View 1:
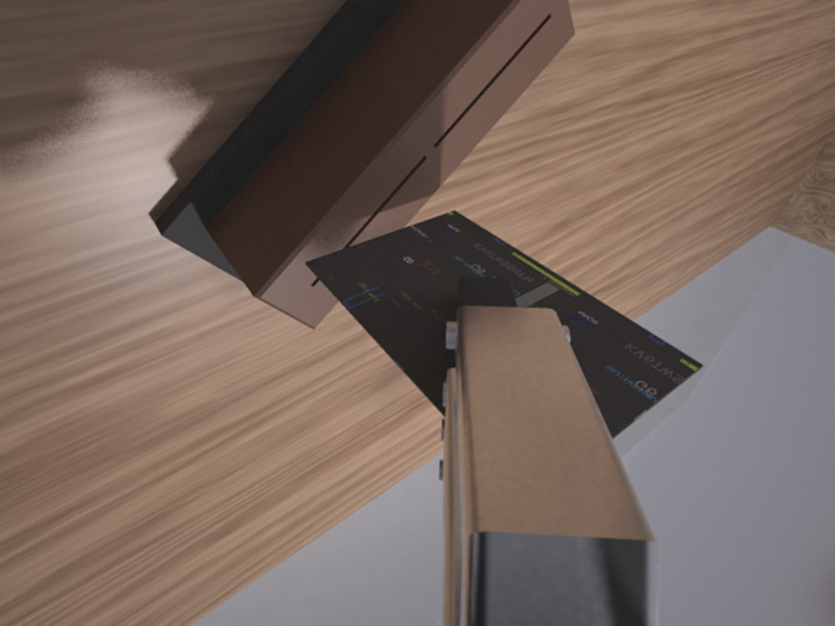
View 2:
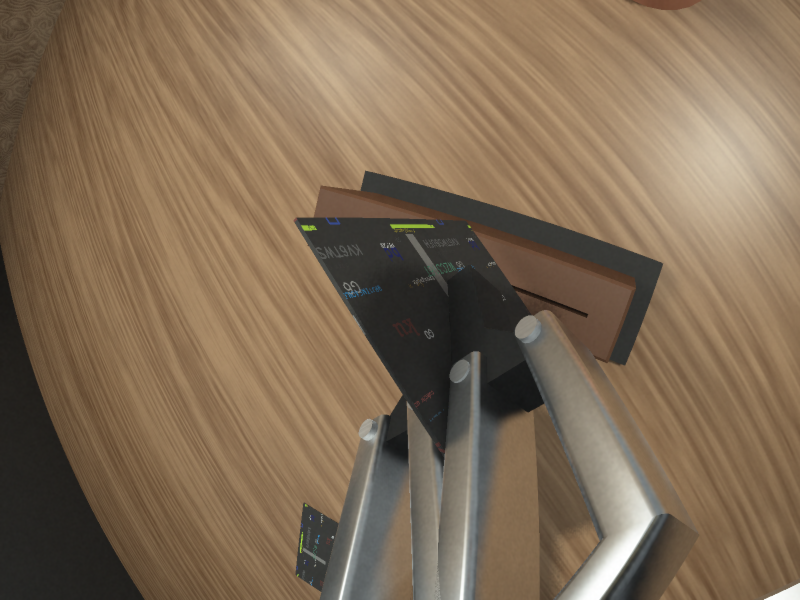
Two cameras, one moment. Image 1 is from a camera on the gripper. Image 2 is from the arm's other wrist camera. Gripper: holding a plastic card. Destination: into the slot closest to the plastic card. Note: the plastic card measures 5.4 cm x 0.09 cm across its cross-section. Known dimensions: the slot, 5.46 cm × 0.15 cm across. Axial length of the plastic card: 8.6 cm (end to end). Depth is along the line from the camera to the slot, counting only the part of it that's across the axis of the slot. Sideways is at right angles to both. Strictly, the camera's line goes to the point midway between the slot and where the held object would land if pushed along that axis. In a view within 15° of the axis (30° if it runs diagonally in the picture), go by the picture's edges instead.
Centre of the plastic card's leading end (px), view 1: (386, 234)
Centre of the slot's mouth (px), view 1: (368, 221)
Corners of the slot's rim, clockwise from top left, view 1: (423, 157), (425, 160), (315, 285), (312, 283)
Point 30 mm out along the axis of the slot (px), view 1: (425, 267)
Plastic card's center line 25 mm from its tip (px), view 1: (434, 273)
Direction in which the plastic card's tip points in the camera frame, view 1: [-0.58, -0.53, 0.62]
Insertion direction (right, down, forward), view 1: [-0.59, -0.54, 0.60]
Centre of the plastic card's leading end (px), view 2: (510, 285)
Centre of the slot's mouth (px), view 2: (515, 288)
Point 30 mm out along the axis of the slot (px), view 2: (490, 298)
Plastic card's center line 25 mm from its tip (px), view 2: (487, 295)
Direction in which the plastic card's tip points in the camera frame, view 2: [0.49, -0.16, 0.86]
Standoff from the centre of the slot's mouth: 8 mm
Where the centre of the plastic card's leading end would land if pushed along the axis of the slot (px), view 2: (516, 283)
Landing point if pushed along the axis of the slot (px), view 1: (372, 223)

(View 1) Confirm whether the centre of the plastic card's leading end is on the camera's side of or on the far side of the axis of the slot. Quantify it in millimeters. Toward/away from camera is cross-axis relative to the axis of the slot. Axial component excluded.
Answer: 2 mm to the far side

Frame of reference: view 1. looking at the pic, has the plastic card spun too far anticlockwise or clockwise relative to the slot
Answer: clockwise

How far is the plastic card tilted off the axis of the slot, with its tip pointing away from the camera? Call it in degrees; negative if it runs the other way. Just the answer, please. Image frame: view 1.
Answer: 1

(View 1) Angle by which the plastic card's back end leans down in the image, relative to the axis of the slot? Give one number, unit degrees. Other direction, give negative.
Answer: 0

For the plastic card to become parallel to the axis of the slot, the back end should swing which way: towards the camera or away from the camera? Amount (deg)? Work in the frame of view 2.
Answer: 1° towards
